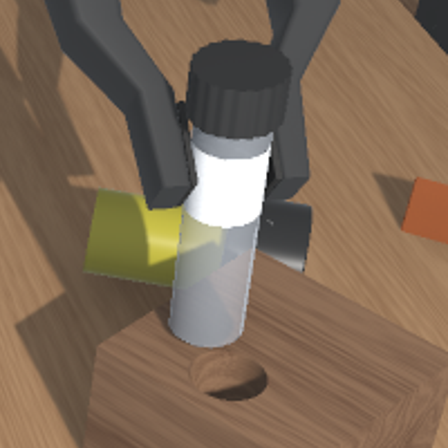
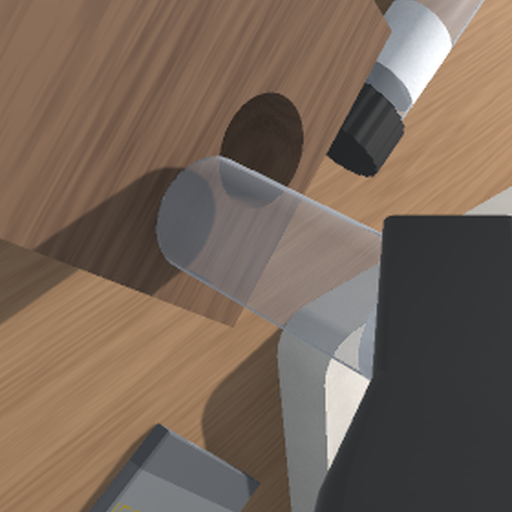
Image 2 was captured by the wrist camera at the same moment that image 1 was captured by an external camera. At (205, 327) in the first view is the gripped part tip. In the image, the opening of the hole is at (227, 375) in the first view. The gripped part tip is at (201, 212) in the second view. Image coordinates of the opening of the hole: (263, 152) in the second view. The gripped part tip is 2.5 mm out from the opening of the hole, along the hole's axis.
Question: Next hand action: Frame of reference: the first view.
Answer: Move the gripped part 7.6 mm right and 15.1 mm closer to the camera. Then slide it straight in.
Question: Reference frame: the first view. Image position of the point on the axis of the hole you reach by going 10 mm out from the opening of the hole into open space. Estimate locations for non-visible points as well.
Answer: (233, 344)
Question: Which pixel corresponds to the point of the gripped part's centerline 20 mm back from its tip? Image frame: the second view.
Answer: (298, 264)
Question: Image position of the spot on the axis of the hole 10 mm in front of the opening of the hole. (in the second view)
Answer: (308, 171)
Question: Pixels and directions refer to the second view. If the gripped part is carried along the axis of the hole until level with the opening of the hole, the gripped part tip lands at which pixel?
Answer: (190, 207)
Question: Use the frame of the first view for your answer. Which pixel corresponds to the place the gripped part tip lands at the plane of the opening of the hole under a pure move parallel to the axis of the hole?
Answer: (204, 334)
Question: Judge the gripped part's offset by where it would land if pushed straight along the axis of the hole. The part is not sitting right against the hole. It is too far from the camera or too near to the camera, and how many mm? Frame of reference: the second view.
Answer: Too near to the camera, by 10.7 mm.
